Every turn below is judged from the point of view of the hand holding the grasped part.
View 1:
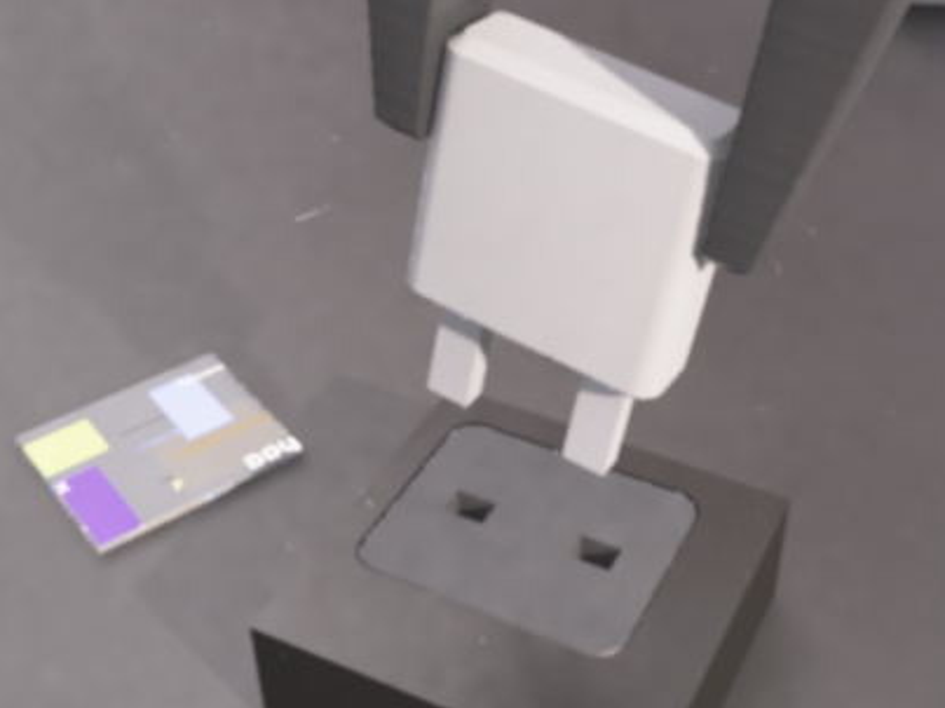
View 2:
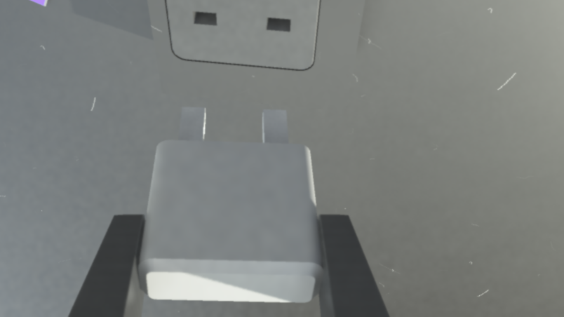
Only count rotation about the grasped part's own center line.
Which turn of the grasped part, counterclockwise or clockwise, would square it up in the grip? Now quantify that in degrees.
2.3° counterclockwise

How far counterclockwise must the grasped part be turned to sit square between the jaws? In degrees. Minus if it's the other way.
2.3
